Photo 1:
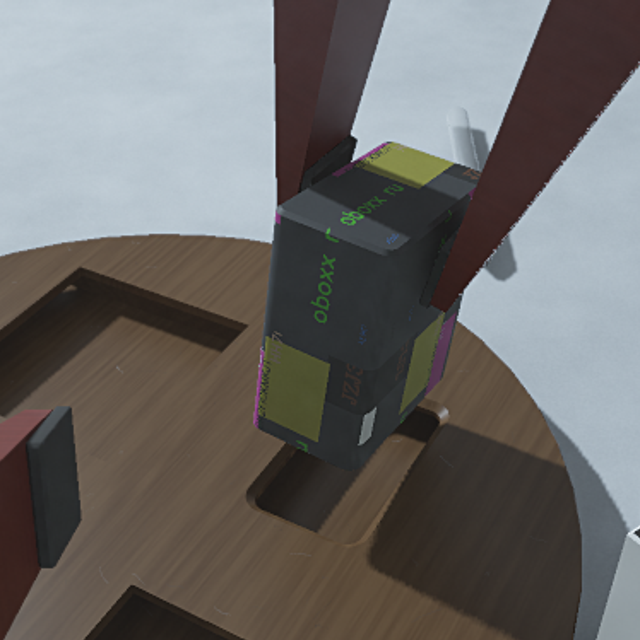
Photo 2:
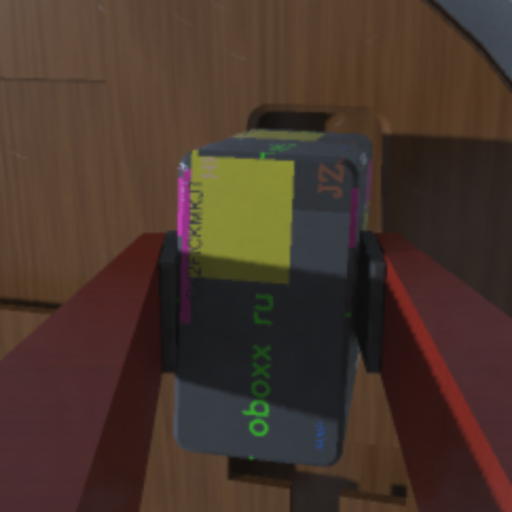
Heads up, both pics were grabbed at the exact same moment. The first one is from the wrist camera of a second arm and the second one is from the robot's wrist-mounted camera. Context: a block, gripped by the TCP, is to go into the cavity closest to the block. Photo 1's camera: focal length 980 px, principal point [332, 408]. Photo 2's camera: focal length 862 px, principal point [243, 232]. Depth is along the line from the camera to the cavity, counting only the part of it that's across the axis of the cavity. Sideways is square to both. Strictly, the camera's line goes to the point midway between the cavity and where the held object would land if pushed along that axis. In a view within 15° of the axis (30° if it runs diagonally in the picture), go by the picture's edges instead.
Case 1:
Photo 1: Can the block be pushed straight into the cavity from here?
No. Swing the block's back end 8.6° left and 6.1° toward the camera, pivoting on its leading end. Then slide it straight in.
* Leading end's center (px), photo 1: [352, 400]
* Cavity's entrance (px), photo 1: [351, 453]
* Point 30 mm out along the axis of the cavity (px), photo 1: [350, 358]
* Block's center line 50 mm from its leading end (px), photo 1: [388, 199]
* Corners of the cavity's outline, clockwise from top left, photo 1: [348, 376], [445, 410], [353, 544], [248, 499]
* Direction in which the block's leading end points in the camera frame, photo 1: [-0.13, 0.79, 0.60]
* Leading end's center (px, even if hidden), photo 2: [302, 245]
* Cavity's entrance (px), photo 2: [316, 220]
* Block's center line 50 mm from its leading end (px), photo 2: [263, 309]
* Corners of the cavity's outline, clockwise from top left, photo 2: [255, 111], [382, 116], [375, 324], [258, 313]
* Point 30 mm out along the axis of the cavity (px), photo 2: [287, 270]
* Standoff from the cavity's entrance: 17.3 mm
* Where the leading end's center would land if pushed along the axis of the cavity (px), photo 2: [318, 218]
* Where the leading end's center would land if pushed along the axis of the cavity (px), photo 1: [353, 452]
